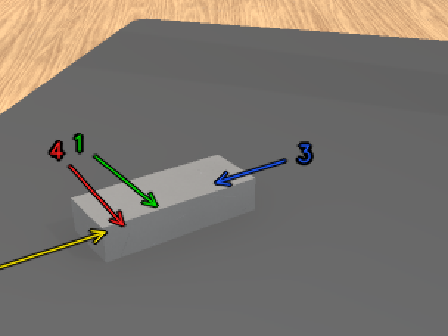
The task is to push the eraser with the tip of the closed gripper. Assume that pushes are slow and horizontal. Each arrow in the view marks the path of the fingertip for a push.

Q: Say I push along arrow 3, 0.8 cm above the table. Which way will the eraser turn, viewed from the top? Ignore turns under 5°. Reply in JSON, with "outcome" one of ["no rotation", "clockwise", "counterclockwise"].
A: {"outcome": "no rotation"}
